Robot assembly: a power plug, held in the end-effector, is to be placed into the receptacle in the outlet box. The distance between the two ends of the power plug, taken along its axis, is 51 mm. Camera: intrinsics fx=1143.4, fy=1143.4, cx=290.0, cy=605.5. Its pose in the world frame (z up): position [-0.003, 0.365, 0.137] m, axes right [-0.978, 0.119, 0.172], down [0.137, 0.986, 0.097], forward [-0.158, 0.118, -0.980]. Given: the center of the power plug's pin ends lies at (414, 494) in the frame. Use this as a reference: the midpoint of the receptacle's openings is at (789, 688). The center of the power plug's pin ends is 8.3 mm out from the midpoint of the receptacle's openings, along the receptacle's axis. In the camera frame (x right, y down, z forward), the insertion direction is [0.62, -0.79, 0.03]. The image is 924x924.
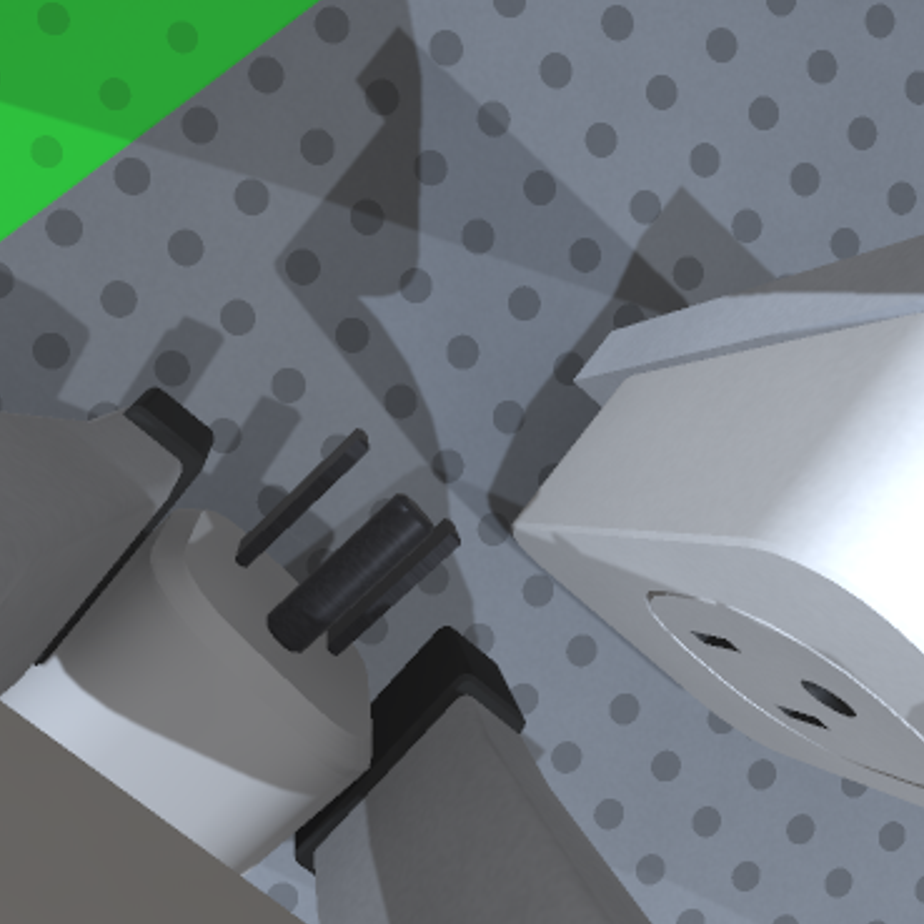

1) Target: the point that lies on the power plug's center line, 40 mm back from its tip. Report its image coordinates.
(123, 765)
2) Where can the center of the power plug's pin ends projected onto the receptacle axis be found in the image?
(736, 756)
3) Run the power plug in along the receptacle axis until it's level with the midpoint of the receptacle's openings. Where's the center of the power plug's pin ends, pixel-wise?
(469, 424)
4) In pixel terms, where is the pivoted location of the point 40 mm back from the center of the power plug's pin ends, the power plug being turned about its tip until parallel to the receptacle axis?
(145, 836)
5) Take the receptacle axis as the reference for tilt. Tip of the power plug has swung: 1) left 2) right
2
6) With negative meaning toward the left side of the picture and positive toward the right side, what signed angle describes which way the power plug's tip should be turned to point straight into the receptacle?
-12°
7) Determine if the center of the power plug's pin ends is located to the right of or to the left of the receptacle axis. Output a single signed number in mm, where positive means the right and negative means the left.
-38.3
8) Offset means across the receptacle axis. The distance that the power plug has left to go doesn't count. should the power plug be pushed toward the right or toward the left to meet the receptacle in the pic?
toward the right
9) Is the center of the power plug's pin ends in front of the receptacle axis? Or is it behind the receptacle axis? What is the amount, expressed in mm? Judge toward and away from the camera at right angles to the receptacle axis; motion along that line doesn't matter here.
in front, 11.6 mm
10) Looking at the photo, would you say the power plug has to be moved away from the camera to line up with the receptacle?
Yes
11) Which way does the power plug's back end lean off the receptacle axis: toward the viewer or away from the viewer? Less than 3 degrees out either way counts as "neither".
away
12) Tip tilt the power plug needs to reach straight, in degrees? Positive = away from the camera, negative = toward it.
+14°
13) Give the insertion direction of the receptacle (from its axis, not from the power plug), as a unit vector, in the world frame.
[-0.72, -0.70, 0.00]
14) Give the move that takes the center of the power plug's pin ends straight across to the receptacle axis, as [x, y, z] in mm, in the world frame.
[-27.7, 28.5, 4.4]
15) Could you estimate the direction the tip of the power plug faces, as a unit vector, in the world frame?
[-0.75, -0.60, 0.30]
